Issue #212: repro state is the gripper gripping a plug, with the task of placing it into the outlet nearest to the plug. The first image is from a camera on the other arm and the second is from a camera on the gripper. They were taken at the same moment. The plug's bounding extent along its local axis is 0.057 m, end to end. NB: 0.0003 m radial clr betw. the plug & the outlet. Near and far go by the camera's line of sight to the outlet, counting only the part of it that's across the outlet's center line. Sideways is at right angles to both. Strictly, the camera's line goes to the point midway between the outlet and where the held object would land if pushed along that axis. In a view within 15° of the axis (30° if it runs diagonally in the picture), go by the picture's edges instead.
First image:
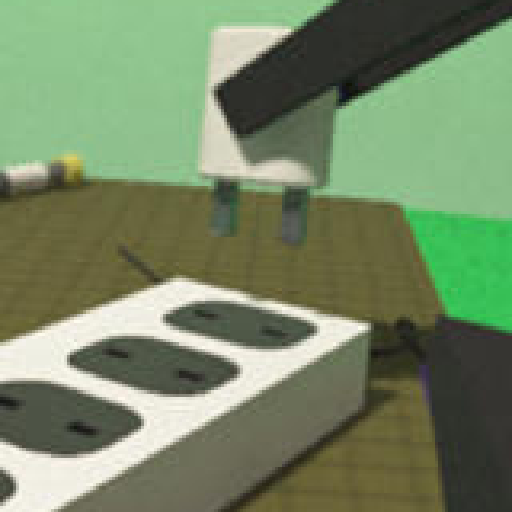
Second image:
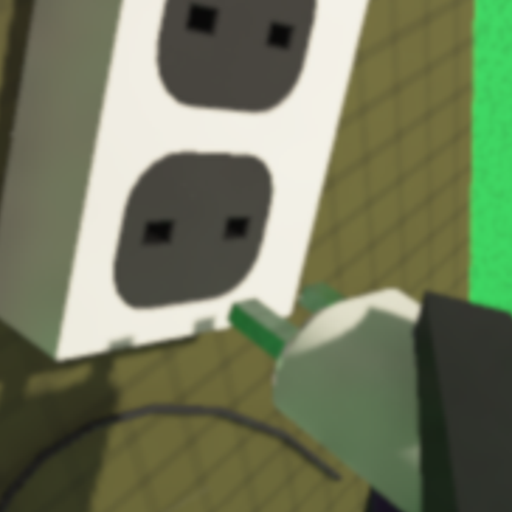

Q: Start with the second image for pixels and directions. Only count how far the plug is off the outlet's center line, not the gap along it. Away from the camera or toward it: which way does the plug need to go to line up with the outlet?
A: toward

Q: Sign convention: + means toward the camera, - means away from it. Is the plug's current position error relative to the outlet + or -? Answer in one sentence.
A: The error is -.

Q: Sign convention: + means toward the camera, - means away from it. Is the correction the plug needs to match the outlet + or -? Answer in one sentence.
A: The correction is +.

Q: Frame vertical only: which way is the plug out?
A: Toward the bottom

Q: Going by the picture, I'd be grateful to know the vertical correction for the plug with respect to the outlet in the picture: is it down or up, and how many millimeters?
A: Up, 5 mm

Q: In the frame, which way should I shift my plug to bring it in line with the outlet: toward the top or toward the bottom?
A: top

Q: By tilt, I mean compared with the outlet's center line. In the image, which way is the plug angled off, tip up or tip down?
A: Tip up

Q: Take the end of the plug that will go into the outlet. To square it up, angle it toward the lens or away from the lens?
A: Away from the lens

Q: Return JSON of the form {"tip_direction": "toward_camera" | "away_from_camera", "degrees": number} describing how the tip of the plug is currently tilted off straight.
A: {"tip_direction": "toward_camera", "degrees": 8}

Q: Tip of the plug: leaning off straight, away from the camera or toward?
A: Toward
